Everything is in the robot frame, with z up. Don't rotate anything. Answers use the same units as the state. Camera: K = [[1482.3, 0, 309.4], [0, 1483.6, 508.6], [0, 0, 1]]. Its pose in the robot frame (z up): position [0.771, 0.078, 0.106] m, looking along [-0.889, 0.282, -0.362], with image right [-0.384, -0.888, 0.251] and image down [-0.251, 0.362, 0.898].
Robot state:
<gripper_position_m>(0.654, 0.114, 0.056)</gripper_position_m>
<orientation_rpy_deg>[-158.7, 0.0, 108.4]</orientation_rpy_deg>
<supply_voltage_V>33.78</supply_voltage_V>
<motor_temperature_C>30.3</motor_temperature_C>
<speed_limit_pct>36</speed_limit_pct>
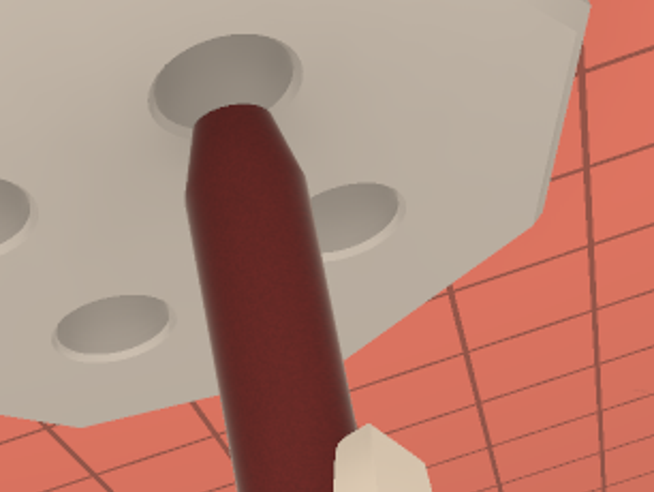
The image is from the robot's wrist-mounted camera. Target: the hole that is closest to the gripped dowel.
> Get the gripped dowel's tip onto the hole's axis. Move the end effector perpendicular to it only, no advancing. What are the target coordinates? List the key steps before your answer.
Now at (0.654, 0.114, 0.056)
Move by (0.004, -0.002, 0.000)
x: 0.654 + 0.004 = 0.658
y: 0.114 - 0.002 = 0.112
z: 0.056 + 0.000 = 0.056
=> (0.658, 0.112, 0.056)
